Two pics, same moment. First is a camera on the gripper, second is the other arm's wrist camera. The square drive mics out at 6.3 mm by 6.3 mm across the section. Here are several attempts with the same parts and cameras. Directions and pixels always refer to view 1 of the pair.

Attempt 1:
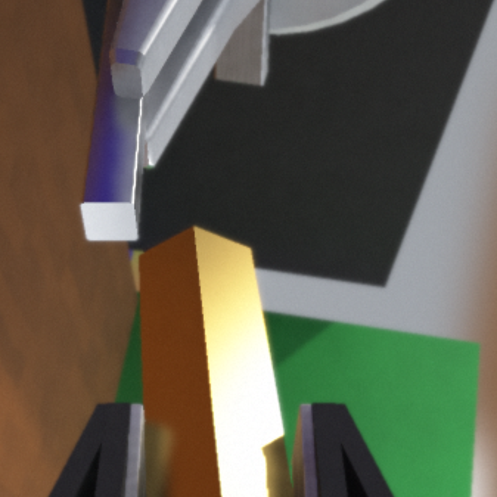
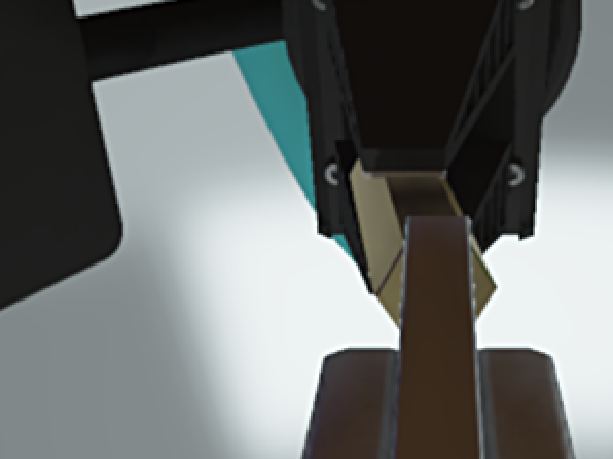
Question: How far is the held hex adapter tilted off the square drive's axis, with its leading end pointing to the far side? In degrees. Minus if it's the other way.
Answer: 8.8
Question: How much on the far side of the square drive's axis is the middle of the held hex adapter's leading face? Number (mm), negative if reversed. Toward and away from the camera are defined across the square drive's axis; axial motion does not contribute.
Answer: -1.2
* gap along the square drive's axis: 8.5 mm

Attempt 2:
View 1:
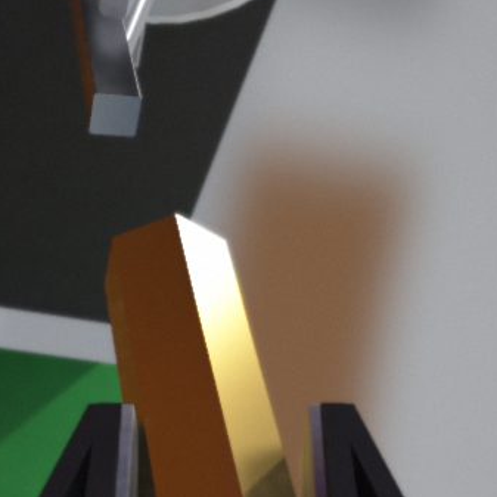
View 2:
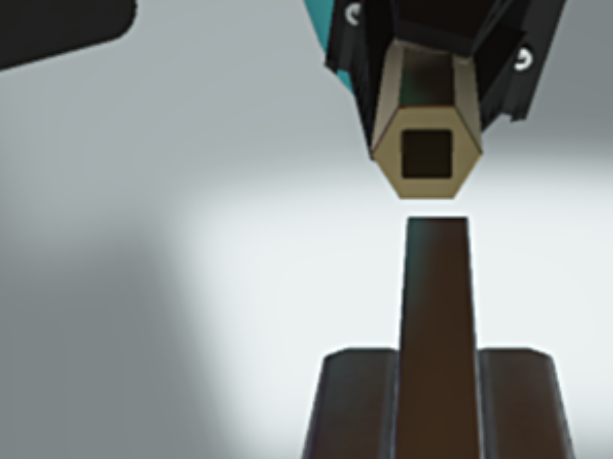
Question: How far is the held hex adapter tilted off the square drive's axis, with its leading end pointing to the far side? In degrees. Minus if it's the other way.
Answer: 0.0
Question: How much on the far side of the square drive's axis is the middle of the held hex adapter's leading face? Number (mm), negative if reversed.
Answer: -0.8
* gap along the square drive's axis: 29.0 mm

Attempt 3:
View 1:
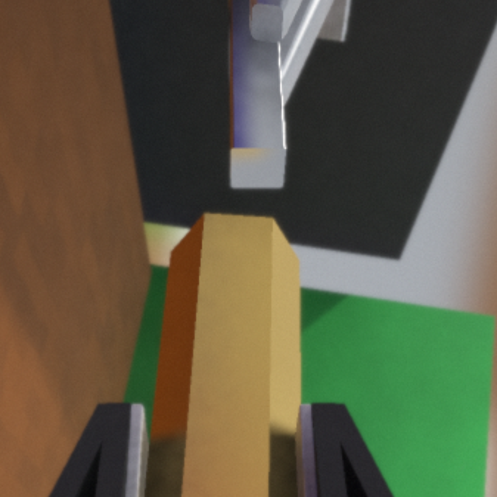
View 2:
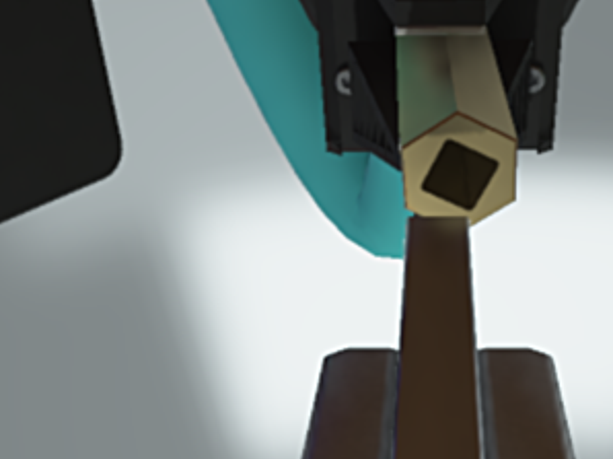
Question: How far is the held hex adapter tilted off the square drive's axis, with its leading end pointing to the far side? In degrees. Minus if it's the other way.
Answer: 2.7
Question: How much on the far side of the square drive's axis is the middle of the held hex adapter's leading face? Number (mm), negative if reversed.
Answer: 2.3
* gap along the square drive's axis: 11.1 mm

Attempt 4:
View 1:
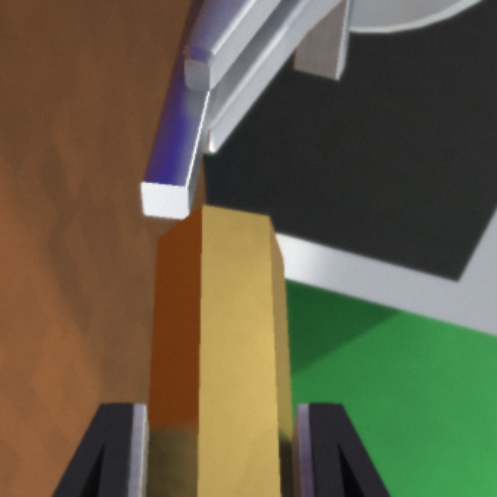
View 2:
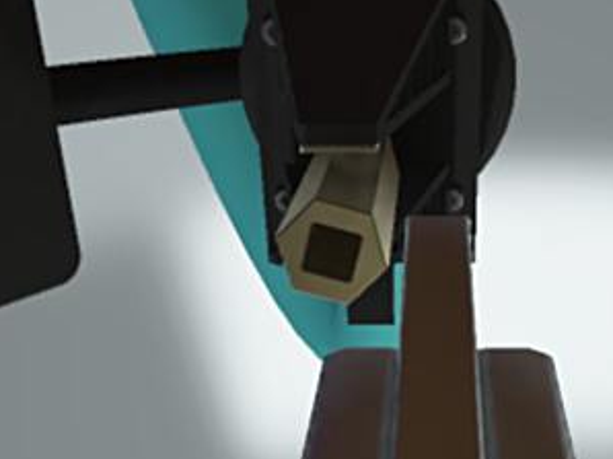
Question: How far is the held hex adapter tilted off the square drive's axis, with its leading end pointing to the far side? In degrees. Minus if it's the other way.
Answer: 1.8
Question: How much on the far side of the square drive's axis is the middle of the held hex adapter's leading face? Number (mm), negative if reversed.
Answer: -14.9
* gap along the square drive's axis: 18.3 mm

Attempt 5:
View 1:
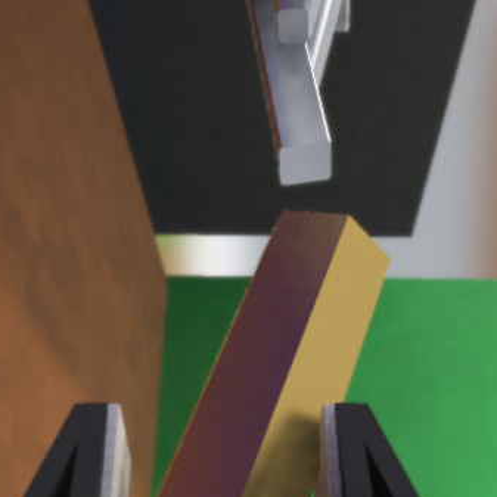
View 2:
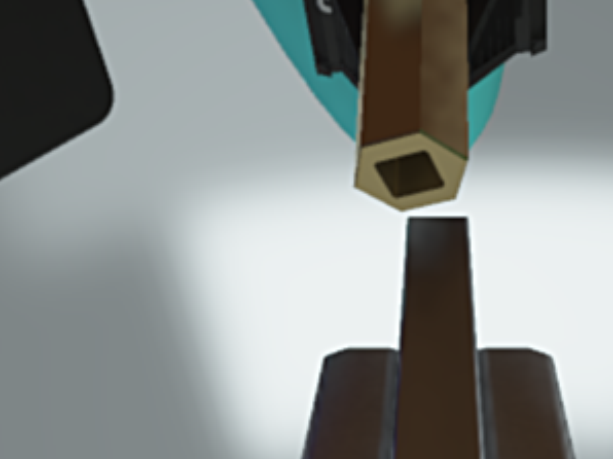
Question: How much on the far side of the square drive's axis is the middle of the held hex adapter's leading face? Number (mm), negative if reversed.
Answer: -3.3
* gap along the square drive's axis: 17.2 mm
